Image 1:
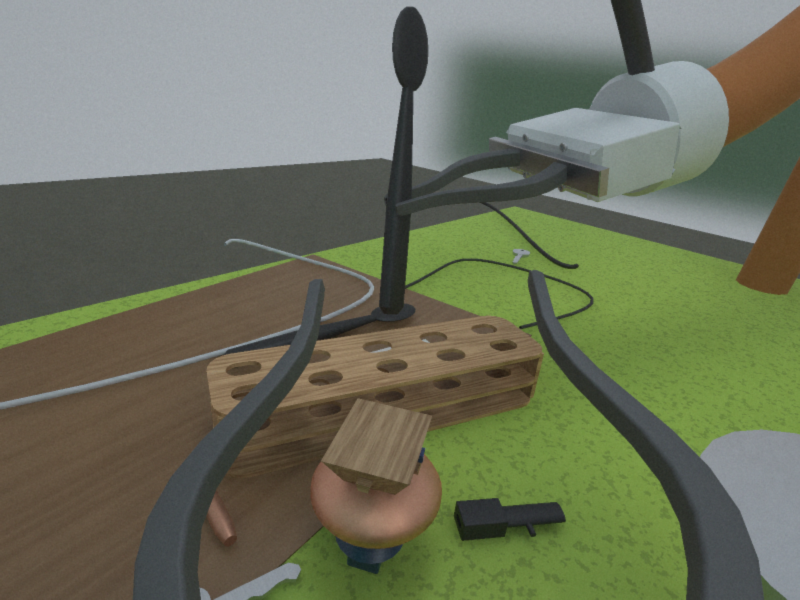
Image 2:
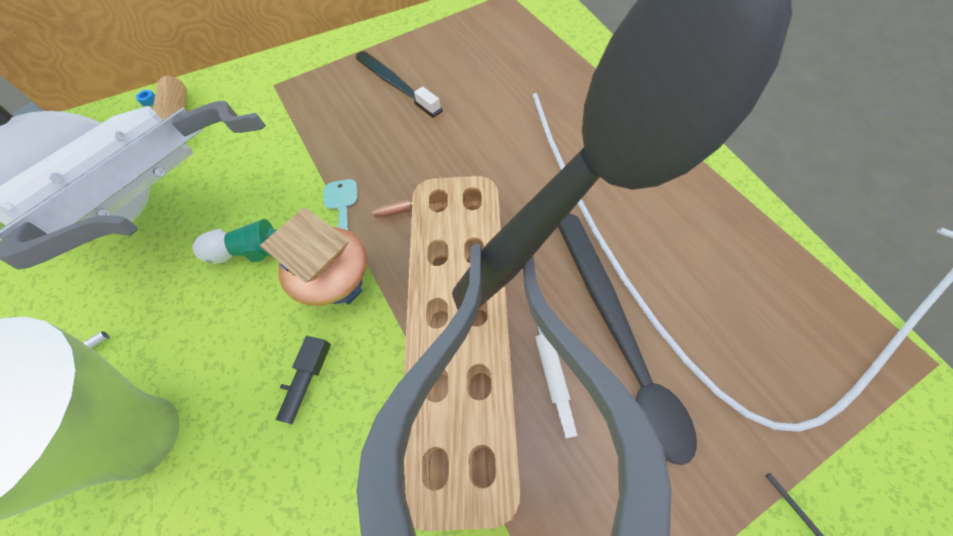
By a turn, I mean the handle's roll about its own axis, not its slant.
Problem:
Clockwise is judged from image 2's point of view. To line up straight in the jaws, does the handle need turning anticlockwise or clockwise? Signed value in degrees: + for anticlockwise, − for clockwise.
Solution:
-21

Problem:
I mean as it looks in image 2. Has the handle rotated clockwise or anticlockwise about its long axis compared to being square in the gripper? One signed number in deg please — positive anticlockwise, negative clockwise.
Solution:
+21
